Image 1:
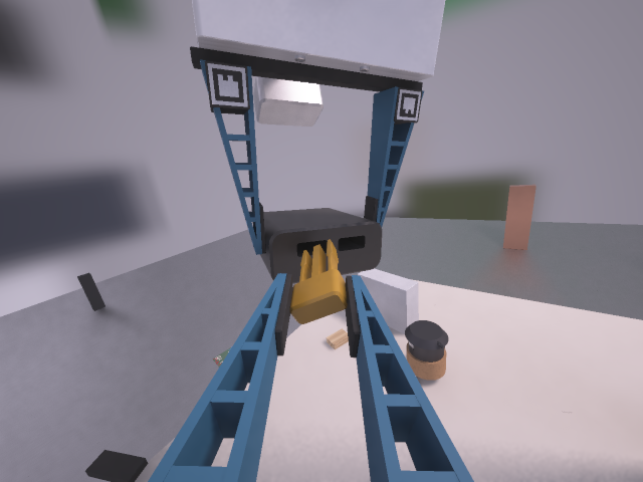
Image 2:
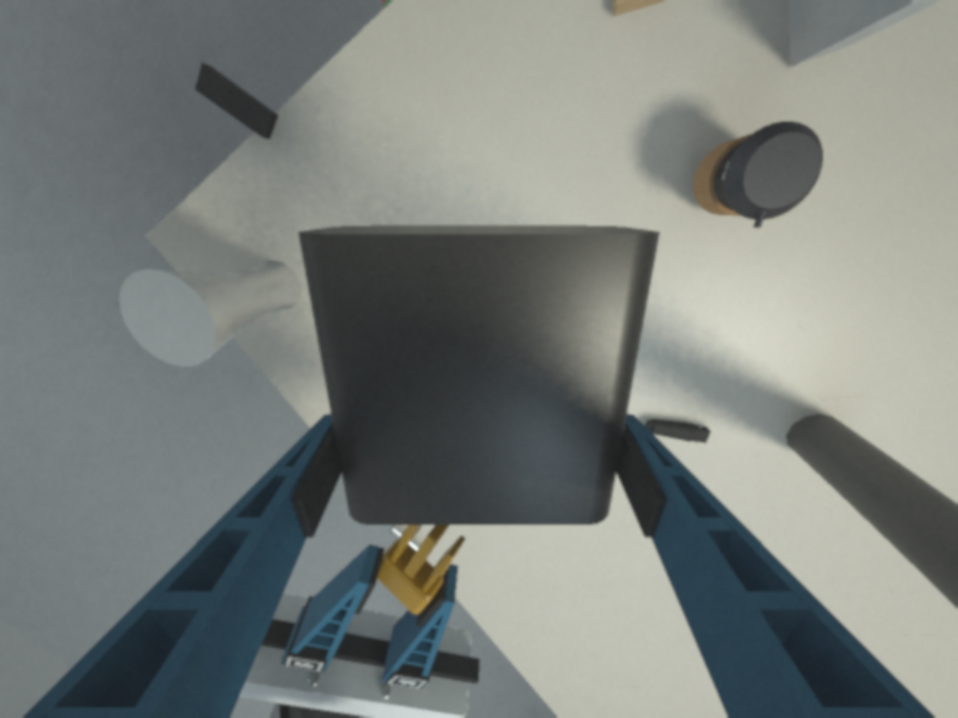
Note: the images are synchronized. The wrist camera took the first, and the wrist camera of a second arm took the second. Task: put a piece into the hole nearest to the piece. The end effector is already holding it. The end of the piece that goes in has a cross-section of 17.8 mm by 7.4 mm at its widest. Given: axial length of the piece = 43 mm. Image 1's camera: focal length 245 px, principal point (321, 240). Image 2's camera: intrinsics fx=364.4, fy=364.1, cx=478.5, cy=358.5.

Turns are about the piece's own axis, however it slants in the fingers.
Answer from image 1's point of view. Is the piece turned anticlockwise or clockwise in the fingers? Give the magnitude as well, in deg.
Anticlockwise, 29°

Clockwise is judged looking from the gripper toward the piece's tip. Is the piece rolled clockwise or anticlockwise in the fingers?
Anticlockwise

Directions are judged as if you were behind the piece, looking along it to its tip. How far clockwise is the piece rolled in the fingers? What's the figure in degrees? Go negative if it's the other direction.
-29

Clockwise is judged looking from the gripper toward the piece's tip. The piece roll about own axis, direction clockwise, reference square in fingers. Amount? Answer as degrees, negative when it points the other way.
-29
